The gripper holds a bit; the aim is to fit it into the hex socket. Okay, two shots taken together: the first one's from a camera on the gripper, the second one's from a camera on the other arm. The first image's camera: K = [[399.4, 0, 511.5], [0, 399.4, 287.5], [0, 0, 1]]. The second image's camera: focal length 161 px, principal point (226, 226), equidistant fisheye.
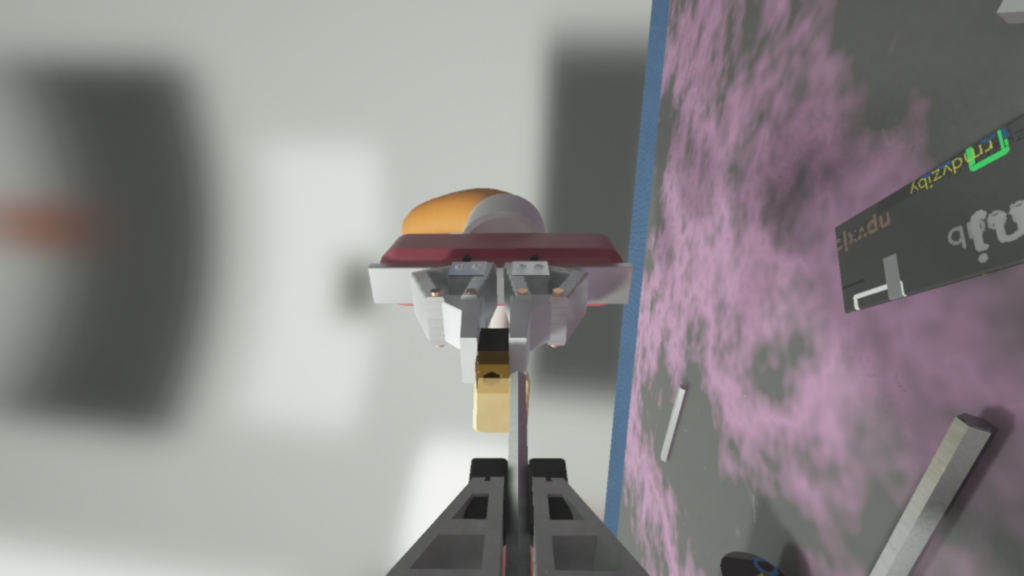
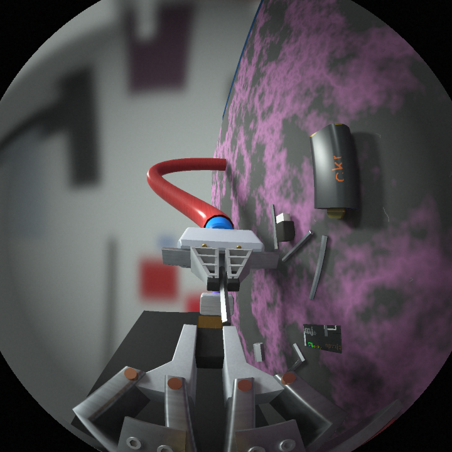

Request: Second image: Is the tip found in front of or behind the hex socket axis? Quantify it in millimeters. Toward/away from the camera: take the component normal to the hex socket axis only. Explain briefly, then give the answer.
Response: Tip at (226, 324), hex socket at (210, 324)
Gap along the axis ≈ 2.5 mm
Pushed straight in, it lands at (226, 327)
Its miss has a component of 4.1 px away from the viewer
Scale that way ≈ 1.17 px/mm
Offset = 4.1 / 1.17 = 3.5 mm
Answer: 3.5 mm behind
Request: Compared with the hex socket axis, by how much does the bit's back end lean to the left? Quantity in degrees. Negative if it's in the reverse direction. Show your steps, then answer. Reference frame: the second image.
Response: Tip at (226, 324)
50 mm back along its center line: (222, 277)
If it were straight, that would be at (222, 277)
The difference has a component of 0.0 px to the right
At about 1.24 px/mm, that's 0.0 / 1.24 = 0.0 mm
Its back end leans asin(0.0 / 50) = 0° that way
Answer: 0
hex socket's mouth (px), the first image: (492, 379)
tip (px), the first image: (518, 377)
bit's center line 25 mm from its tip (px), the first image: (518, 433)
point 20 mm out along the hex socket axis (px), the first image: (488, 421)
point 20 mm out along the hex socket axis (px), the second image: (210, 300)
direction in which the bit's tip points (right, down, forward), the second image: [0.06, 0.24, -0.97]
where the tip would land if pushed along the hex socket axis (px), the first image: (518, 372)
